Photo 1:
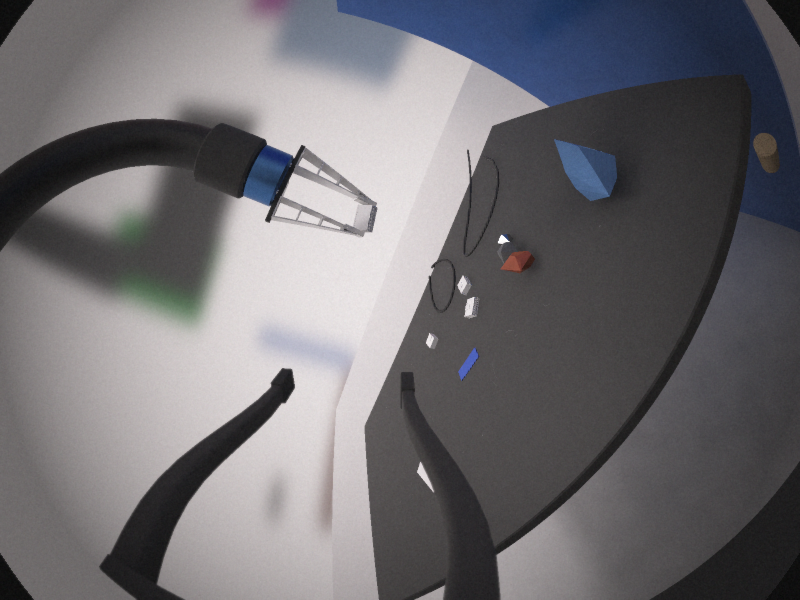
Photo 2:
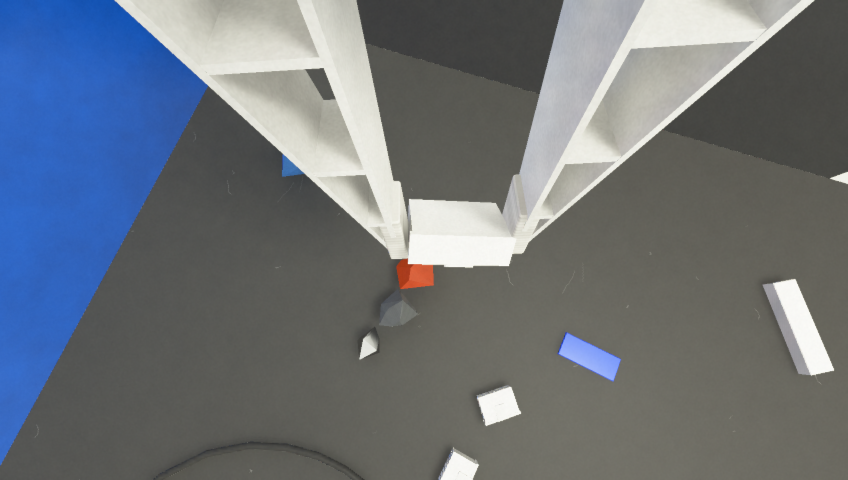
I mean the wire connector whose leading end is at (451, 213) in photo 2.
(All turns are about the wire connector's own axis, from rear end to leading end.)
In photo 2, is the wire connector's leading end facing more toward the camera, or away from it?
Away
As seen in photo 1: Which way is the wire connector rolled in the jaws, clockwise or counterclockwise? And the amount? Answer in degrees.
Counterclockwise, 9°
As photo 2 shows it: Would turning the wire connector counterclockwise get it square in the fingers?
Yes
